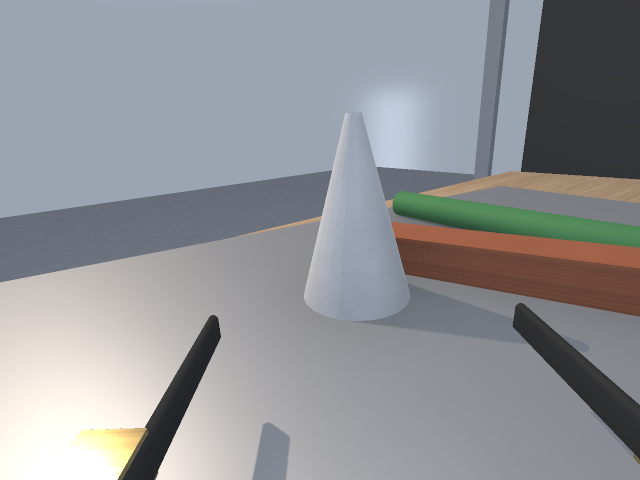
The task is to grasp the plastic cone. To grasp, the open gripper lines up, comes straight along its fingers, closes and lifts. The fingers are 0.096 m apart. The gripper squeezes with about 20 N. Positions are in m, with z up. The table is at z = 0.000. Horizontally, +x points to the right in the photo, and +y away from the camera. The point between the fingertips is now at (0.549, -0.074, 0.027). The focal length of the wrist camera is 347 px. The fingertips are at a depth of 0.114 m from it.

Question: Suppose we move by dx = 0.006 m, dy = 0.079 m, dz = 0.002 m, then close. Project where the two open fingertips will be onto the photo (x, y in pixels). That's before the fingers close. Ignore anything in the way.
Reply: (270, 244) and (448, 236)

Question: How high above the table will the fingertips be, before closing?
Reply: 0.028 m

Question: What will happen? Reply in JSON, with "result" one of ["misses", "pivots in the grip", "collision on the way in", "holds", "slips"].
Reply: {"result": "holds"}

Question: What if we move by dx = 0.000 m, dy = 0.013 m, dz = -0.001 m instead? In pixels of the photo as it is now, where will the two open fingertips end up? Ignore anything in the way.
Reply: (230, 310) and (493, 299)

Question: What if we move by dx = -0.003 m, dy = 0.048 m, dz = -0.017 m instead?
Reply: (246, 303) and (448, 295)

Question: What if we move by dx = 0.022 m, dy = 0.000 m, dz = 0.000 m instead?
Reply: (286, 323) and (580, 312)
